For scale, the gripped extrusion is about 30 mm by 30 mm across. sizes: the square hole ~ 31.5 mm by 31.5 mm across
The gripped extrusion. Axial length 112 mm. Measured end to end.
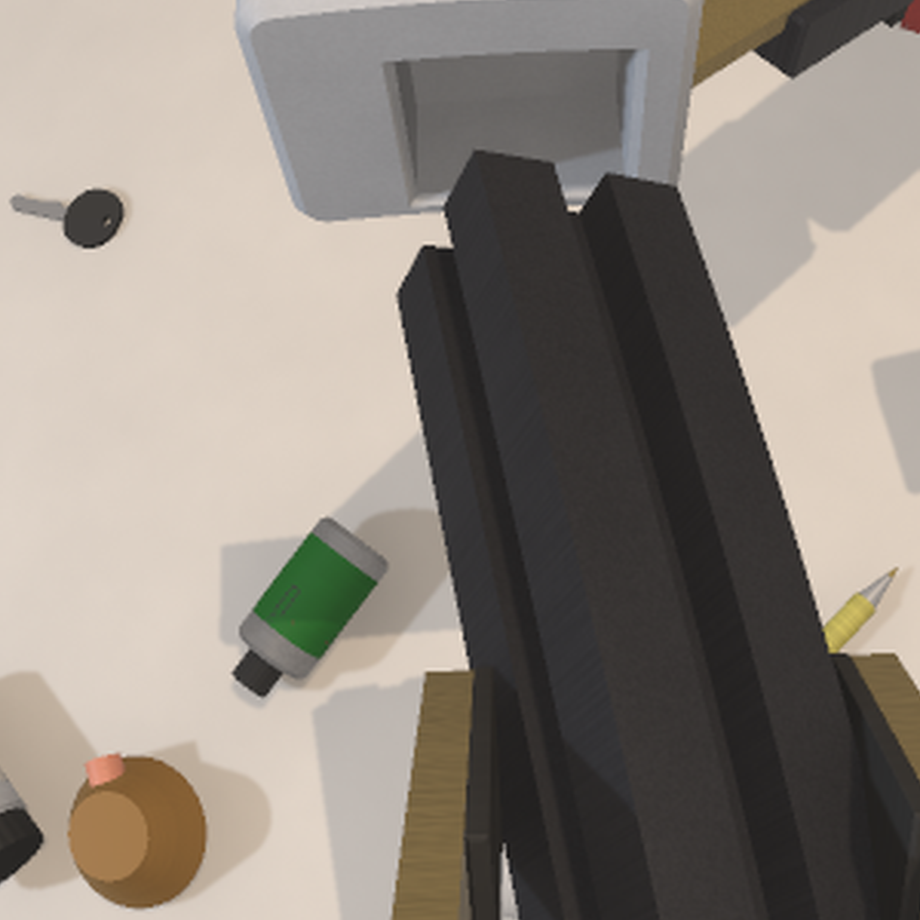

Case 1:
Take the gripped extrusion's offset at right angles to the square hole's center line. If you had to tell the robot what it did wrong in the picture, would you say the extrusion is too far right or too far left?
I'd say it's too far right.
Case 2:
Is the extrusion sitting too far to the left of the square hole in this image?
No
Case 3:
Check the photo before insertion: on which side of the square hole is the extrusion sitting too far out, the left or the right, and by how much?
The right, 1 mm
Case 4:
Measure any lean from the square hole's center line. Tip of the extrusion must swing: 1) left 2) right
2
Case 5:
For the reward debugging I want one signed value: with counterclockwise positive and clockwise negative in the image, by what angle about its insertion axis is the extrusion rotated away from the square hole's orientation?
-26°
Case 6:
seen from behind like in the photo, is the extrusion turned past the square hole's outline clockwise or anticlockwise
clockwise
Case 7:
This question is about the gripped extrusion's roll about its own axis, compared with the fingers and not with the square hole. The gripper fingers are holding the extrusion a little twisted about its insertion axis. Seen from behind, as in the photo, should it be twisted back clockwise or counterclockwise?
Counterclockwise
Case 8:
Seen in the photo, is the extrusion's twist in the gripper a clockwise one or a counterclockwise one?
It's a clockwise twist.
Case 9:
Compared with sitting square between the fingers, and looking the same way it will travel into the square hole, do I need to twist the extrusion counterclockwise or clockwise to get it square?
counterclockwise
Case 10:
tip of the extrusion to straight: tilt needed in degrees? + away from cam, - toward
-6°
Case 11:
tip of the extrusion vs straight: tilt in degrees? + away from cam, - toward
+6°
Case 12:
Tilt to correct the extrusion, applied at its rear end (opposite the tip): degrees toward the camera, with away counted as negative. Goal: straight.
-6°
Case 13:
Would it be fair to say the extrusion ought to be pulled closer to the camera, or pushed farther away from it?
pulled
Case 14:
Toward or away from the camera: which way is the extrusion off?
Away from the camera
